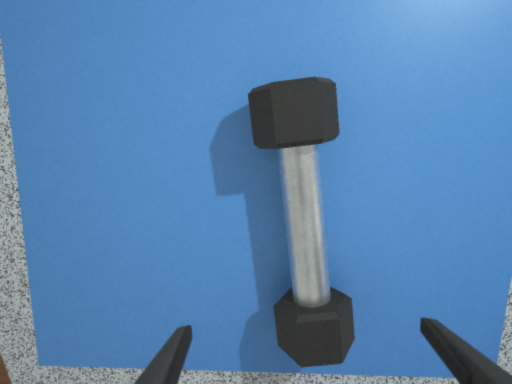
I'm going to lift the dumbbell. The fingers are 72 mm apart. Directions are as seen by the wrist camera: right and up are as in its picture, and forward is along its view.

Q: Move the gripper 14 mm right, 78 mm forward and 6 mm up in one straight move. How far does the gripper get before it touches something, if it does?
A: All the way

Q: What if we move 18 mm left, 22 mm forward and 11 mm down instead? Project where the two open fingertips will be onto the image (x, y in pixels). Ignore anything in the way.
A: (156, 336) and (345, 330)

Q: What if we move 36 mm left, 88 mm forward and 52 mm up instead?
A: (156, 179) and (282, 173)

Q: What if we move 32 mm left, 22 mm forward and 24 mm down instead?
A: (118, 372) and (307, 366)

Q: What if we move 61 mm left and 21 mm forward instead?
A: (42, 309) and (230, 302)

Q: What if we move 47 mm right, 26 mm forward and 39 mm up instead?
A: (323, 205) and (510, 197)

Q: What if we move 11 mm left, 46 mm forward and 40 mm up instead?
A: (185, 202) and (345, 195)
